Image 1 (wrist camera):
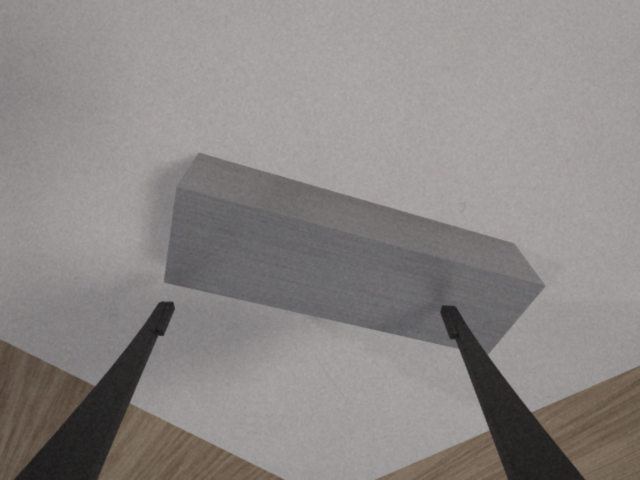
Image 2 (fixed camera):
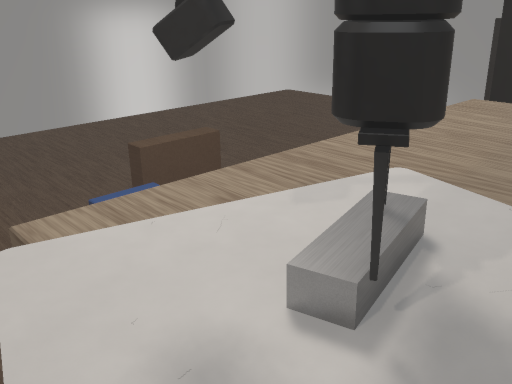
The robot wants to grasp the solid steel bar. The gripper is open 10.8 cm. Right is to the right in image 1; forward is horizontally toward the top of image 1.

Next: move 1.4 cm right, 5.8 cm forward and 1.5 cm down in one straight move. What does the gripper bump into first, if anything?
The solid steel bar

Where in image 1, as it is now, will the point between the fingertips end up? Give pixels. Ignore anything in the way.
(346, 156)

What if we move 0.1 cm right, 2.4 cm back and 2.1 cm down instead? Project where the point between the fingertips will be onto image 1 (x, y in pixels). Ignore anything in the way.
(312, 312)

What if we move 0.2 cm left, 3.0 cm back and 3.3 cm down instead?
(306, 305)

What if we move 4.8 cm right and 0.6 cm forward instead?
(428, 294)

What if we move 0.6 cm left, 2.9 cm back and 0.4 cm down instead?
(296, 347)

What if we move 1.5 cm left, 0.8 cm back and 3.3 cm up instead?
(265, 391)

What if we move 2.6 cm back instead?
(309, 350)
